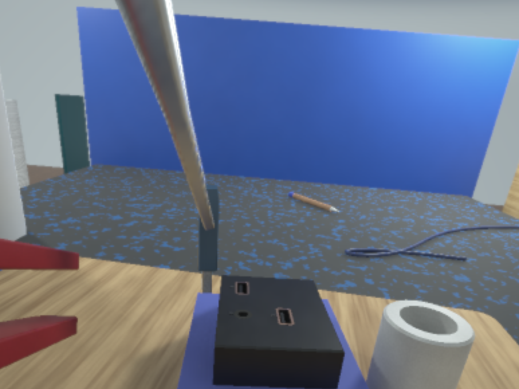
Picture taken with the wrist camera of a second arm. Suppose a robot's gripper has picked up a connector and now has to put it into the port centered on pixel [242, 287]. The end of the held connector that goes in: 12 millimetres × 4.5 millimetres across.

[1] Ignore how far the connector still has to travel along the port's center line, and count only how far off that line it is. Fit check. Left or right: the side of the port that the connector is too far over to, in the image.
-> Left

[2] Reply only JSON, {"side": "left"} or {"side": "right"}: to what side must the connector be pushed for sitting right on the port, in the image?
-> {"side": "right"}

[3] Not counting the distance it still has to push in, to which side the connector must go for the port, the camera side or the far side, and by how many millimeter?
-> To the far side, 6.4 mm.

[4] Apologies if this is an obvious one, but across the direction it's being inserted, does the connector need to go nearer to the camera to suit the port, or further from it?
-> further

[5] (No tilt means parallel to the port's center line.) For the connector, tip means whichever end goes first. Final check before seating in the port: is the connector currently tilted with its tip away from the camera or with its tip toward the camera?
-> It is tilted with its tip 3° toward the camera.

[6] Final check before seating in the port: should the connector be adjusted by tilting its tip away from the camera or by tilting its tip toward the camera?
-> It should be adjusted by tilting its tip 3° away from the camera.
